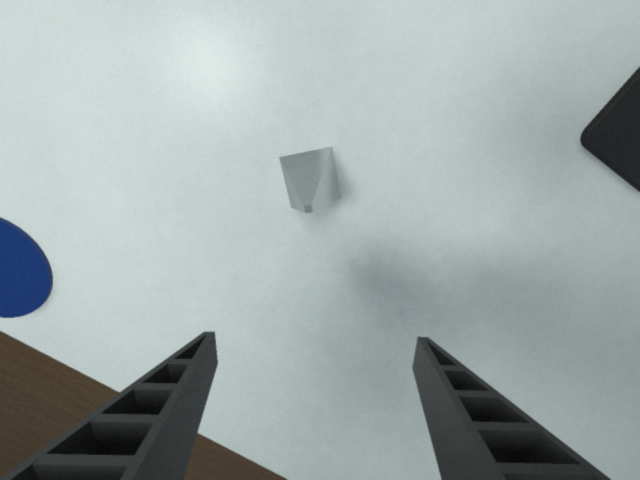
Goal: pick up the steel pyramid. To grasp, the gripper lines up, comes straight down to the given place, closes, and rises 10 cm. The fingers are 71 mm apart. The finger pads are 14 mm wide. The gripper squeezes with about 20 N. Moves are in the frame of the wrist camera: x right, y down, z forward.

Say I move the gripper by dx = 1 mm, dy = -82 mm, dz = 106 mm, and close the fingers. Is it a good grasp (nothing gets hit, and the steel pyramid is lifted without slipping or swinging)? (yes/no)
yes

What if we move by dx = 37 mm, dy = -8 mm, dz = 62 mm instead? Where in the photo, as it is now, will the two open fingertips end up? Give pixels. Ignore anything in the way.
[320, 297] and [453, 300]

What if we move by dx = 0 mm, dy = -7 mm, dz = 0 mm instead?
[216, 329] and [414, 334]

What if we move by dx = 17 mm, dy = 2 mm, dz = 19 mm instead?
[271, 337] and [442, 341]

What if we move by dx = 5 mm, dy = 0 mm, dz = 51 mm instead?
[256, 317] and [398, 320]

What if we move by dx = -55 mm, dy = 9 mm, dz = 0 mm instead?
[62, 373] and [262, 378]

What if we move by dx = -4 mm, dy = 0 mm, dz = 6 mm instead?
[210, 342] and [400, 347]

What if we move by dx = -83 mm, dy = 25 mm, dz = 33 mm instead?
[52, 380] and [211, 384]

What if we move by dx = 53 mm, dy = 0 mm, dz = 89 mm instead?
[346, 303] and [463, 306]
